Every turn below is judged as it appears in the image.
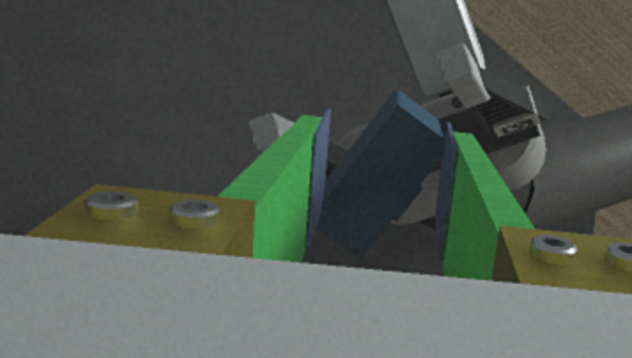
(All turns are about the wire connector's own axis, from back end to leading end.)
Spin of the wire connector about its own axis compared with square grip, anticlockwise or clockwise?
Clockwise
